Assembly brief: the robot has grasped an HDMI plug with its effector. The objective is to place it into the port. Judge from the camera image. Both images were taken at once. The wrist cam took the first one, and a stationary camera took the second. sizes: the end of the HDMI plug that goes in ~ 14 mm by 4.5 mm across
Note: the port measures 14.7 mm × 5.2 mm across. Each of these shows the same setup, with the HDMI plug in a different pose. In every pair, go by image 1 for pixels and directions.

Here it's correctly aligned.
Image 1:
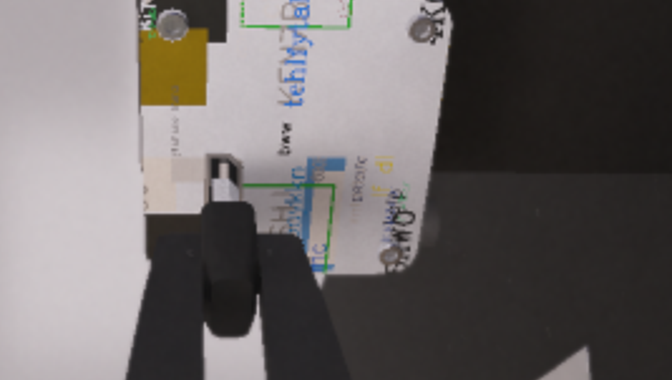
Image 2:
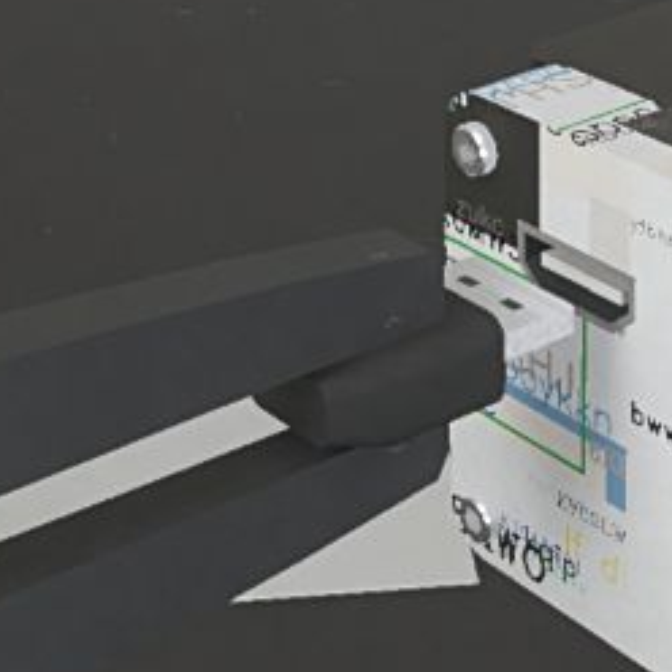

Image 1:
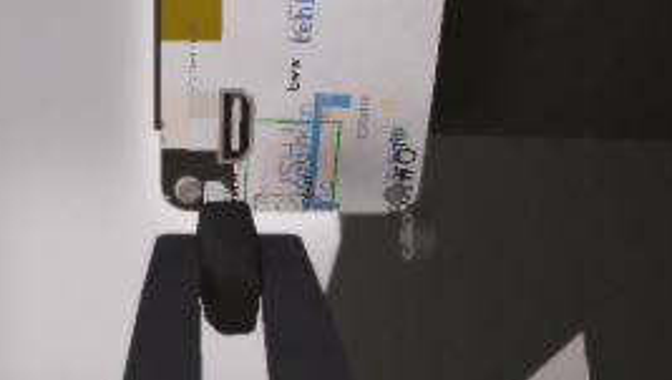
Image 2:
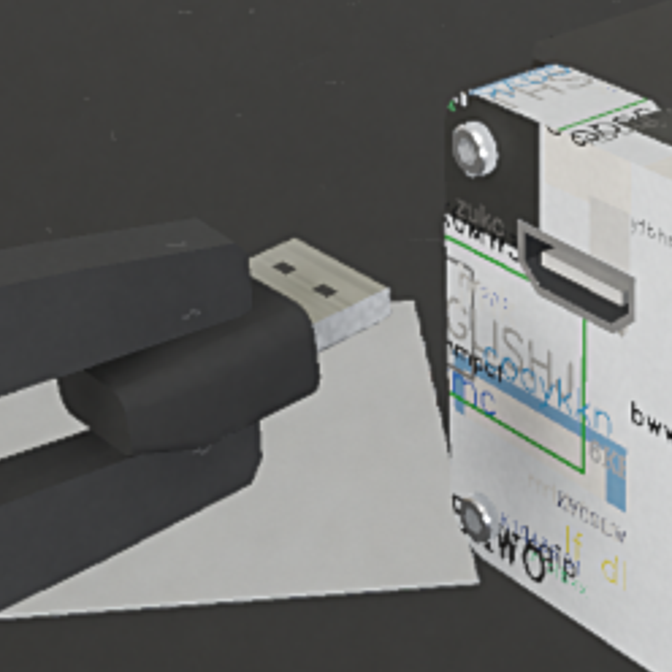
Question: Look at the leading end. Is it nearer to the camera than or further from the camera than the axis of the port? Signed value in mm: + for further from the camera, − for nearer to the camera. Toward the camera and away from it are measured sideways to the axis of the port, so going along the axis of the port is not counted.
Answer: +6
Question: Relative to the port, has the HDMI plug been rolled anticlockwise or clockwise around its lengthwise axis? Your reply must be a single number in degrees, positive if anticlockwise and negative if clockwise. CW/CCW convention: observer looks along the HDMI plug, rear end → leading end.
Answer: +1
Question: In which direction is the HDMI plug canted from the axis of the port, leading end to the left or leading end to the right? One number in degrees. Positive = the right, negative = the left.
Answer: -5
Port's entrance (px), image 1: (236, 126)

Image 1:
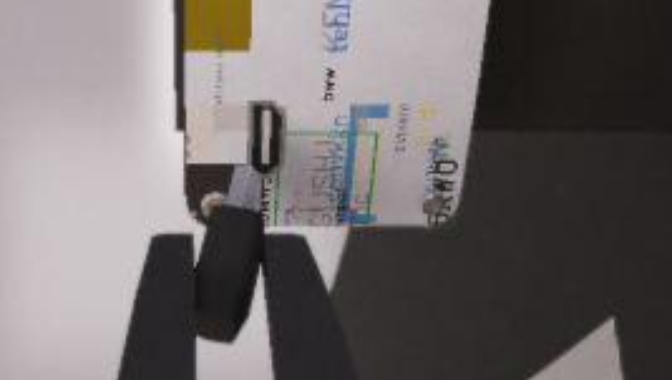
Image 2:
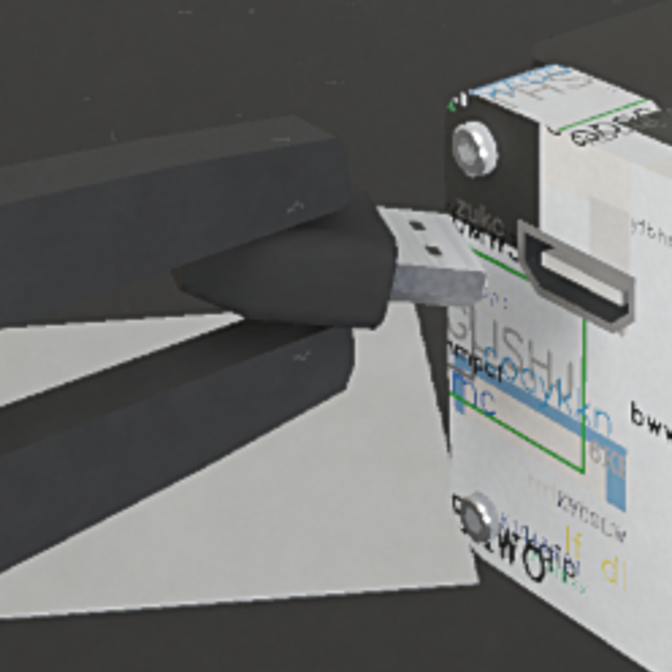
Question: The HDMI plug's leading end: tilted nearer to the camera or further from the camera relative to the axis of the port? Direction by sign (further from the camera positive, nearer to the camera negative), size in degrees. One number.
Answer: -23
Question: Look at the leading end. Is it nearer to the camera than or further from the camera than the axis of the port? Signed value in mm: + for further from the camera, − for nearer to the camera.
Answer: +3
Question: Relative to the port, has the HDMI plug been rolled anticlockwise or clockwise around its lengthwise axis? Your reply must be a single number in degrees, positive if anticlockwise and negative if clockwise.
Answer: -1
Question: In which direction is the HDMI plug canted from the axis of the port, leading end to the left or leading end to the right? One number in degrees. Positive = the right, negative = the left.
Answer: +17
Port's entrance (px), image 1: (266, 140)

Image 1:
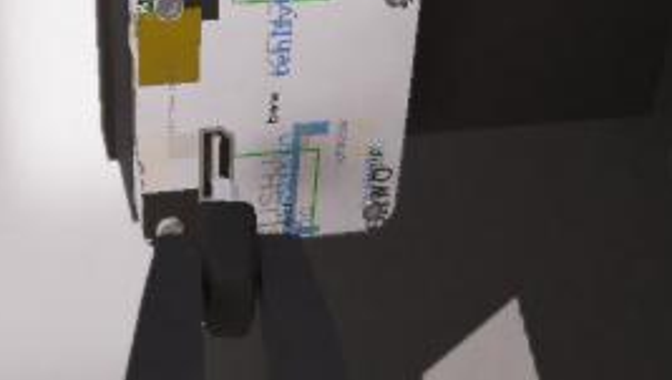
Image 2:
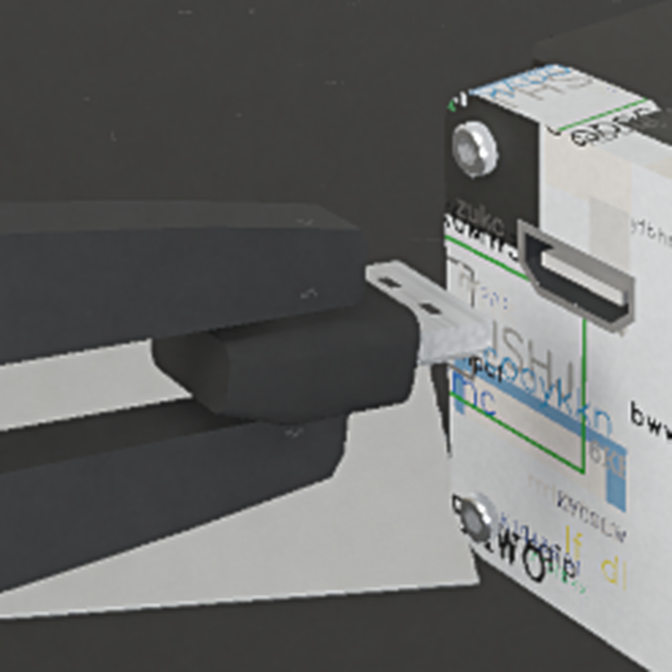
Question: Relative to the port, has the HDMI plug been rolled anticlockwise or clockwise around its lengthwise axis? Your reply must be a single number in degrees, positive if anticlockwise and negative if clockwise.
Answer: -2
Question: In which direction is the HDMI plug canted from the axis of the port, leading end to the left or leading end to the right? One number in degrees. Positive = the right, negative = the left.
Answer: +10
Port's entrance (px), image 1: (216, 164)
